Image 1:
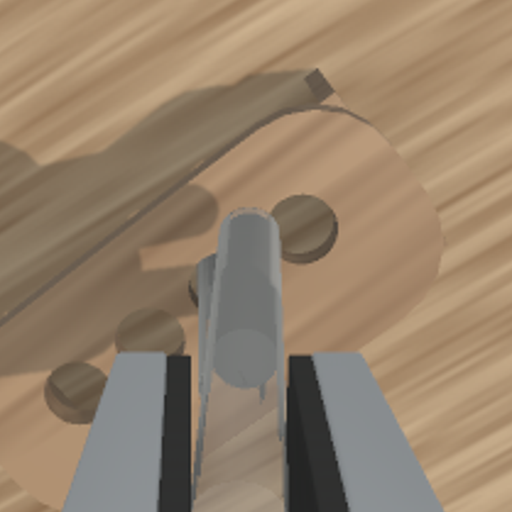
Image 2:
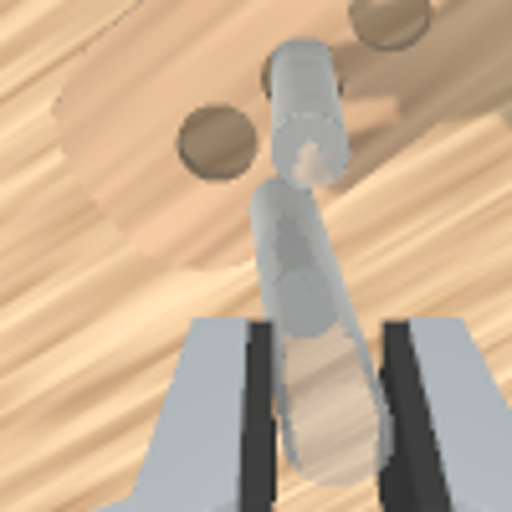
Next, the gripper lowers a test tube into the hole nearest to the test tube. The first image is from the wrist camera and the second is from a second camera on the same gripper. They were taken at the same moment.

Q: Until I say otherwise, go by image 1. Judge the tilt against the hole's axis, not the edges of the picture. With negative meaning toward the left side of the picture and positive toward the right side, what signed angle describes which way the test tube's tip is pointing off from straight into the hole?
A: +4°

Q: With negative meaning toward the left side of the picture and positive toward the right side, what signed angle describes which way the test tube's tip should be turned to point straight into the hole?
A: -4°

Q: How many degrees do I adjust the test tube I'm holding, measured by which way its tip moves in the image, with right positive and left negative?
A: -4°

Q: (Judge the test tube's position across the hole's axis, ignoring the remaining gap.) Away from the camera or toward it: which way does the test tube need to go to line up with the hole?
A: away

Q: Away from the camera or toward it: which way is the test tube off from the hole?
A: toward

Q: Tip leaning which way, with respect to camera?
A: Toward the camera.

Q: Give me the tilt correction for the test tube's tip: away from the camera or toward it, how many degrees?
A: Away from the camera, 3°

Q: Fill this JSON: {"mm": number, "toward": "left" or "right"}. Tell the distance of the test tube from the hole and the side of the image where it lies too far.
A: {"mm": 7.4, "toward": "left"}

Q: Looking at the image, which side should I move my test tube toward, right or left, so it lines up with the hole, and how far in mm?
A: Right, 7.4 mm

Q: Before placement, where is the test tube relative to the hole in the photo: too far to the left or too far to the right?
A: It's too far to the left.
